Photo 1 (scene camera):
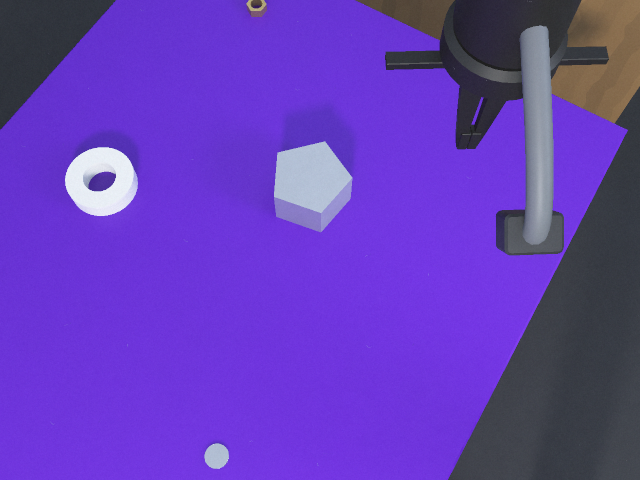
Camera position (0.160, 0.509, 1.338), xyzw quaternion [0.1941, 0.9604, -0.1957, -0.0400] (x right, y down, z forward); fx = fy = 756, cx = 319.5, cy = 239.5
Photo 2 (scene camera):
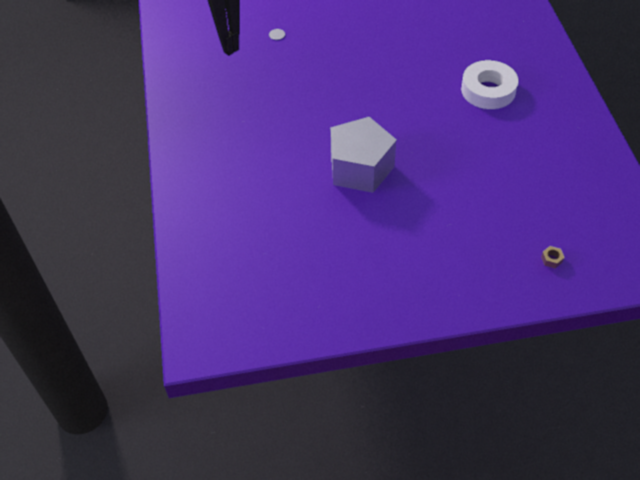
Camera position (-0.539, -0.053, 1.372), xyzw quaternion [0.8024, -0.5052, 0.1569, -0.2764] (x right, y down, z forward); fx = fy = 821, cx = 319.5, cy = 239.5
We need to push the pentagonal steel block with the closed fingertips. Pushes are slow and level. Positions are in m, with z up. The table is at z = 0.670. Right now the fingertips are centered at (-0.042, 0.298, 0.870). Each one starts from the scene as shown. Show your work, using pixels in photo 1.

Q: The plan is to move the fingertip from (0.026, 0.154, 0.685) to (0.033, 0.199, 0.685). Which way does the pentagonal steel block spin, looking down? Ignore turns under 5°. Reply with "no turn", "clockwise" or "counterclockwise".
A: Center of mass: (310, 186)
Path: (304, 145) to (316, 185)
Looking along the push, its line passes 0.007 m left of the center of mass.
Pushing on the left turns it clockwise.
Answer: clockwise

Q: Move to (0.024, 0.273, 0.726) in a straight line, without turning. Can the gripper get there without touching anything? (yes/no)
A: Path of the gripper's tip: (465, 144) to (357, 229)
Height above the table: 0.200 m to 0.056 m
Nothing is in the way.
Answer: yes

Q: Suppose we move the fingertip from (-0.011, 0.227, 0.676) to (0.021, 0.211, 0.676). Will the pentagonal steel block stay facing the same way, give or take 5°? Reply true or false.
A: Center of mass: (310, 186)
Path: (368, 197) to (332, 195)
Looking along the push, its line passes 0.001 m left of the center of mass.
That leaves almost no lever to turn it.
Answer: true
